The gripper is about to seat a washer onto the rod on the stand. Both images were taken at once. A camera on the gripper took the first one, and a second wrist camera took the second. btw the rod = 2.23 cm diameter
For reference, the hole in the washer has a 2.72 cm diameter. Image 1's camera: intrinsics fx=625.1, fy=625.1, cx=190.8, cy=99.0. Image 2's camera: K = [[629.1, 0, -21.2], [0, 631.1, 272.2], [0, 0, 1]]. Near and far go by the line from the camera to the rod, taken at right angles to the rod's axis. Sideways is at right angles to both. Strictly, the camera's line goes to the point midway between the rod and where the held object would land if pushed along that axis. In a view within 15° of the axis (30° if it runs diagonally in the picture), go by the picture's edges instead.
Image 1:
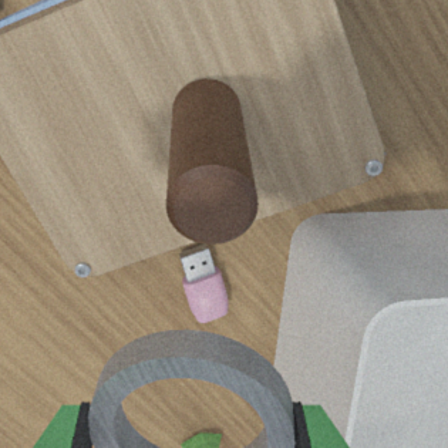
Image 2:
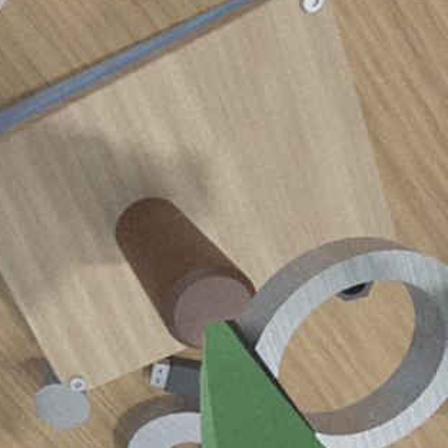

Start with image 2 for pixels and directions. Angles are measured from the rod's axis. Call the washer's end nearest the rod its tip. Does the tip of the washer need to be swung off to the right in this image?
Yes.
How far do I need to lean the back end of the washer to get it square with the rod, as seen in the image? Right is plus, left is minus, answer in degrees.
-5°
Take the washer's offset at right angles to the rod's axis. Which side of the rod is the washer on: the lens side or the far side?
the lens side
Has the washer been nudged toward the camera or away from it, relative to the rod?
Toward it
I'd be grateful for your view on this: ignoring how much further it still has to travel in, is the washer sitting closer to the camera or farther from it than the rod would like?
closer
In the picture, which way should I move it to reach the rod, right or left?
left
